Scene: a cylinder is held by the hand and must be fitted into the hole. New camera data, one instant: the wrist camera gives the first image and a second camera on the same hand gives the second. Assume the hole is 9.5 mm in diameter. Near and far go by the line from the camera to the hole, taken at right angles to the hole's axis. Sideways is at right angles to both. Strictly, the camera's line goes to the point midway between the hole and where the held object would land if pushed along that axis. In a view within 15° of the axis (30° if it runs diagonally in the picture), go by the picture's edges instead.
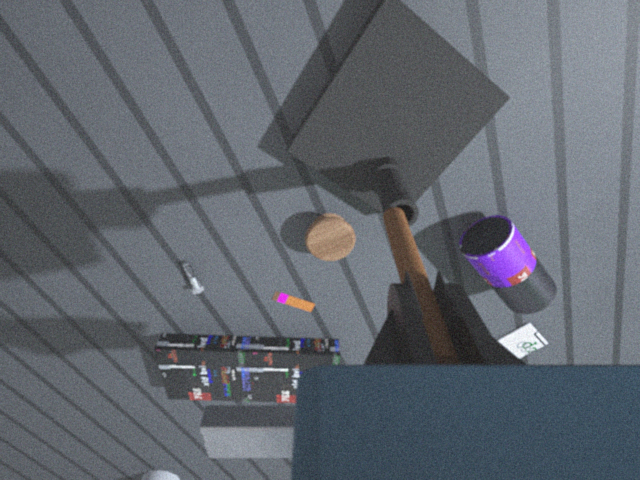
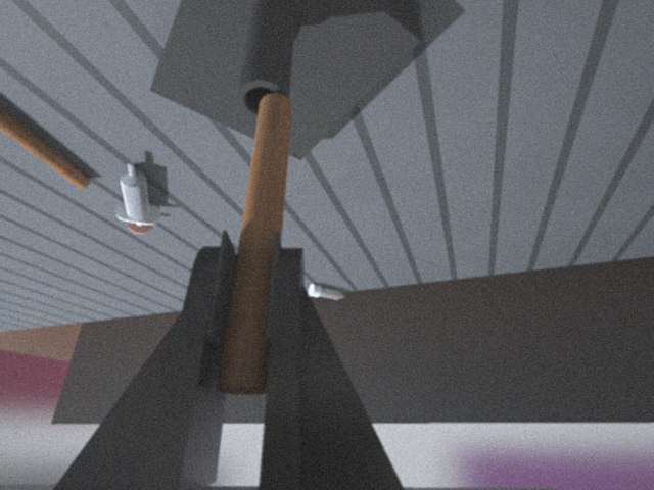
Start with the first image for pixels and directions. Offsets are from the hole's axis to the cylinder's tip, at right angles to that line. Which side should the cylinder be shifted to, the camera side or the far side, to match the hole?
The far side, 1.7 mm.
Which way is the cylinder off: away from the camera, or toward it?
toward
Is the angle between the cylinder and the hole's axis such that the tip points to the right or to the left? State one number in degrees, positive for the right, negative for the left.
1
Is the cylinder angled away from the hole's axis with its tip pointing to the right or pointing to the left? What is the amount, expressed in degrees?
right, 1 degree
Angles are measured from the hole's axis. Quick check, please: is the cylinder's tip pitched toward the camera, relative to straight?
Yes
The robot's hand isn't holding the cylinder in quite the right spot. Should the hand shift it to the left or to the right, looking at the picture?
It should shift it to the right.
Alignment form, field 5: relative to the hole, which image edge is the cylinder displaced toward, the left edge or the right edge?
Left edge
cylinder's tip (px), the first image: (393, 216)
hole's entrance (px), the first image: (401, 214)
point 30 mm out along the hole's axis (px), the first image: (417, 253)
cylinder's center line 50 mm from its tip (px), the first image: (420, 298)
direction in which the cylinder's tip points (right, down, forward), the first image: [0.00, -0.57, 0.82]
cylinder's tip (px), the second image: (276, 107)
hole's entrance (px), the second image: (262, 102)
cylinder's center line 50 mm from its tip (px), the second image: (257, 265)
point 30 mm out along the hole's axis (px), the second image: (252, 188)
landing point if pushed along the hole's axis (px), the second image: (276, 102)
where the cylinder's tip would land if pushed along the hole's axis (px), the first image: (392, 214)
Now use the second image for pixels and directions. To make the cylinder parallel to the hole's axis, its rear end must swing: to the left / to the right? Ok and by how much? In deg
right, 1 degree
